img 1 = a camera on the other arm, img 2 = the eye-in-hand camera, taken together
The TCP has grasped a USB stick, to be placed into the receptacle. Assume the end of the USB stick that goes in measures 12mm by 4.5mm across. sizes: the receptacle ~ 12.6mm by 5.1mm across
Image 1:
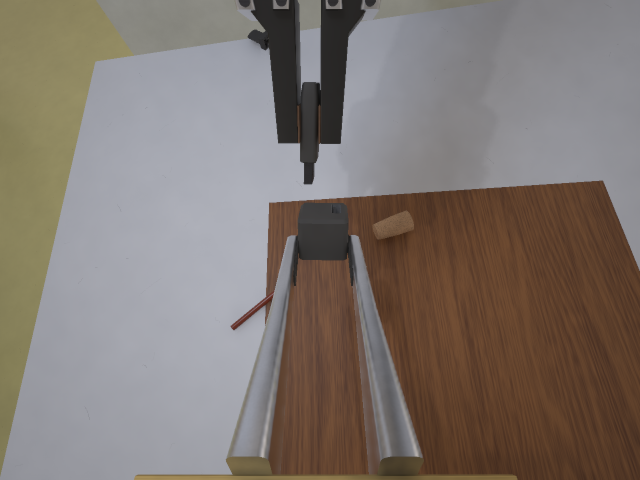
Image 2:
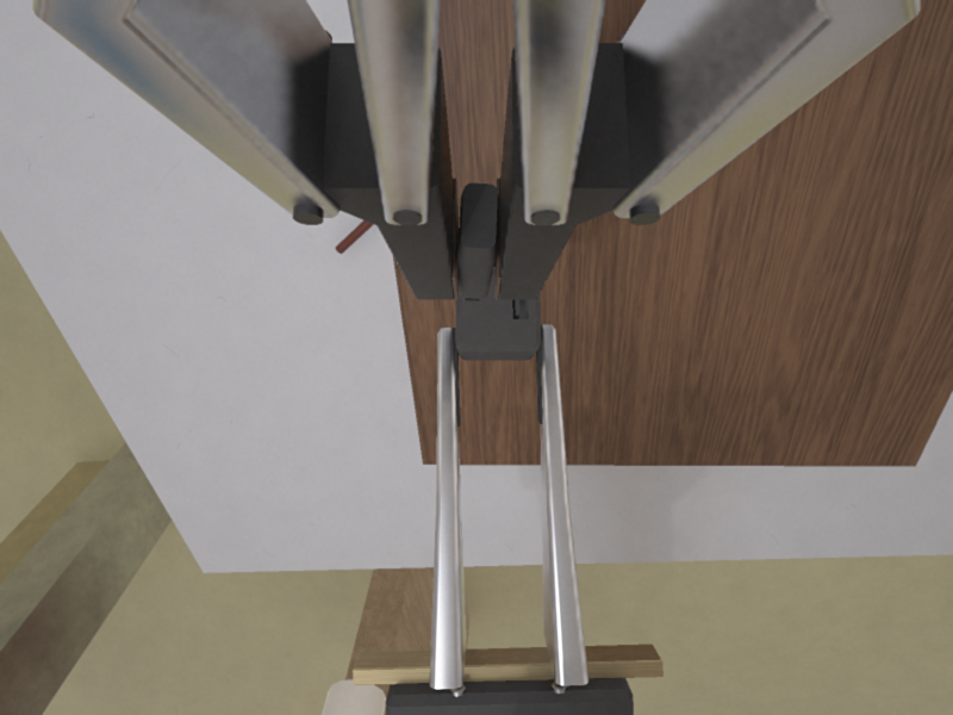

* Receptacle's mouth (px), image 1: [336, 208]
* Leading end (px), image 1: [309, 181]
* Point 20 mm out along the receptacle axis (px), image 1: [336, 174]
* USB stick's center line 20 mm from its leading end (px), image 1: [309, 144]
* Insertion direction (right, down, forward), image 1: [0.01, 0.88, 0.47]
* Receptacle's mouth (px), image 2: [520, 300]
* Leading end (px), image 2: [472, 281]
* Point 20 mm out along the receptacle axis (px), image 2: [525, 283]
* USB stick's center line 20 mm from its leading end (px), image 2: [474, 259]
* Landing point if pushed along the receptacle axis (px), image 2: [473, 294]
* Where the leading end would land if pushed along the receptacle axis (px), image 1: [309, 207]
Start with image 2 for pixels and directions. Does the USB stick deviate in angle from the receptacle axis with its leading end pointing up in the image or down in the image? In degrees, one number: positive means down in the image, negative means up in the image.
0.5
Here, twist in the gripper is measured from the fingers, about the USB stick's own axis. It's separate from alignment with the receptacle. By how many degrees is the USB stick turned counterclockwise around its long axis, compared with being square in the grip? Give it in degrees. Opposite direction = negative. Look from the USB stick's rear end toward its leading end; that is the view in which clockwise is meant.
-2.8
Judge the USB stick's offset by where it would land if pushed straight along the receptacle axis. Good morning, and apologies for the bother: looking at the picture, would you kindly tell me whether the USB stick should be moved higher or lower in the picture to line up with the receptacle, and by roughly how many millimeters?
Lower, by 2 mm
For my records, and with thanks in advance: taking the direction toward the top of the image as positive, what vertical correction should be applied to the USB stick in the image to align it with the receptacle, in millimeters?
-2 mm
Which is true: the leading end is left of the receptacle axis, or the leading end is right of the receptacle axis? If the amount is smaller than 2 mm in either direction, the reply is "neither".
Left
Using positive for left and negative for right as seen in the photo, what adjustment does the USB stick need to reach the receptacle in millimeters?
-15 mm
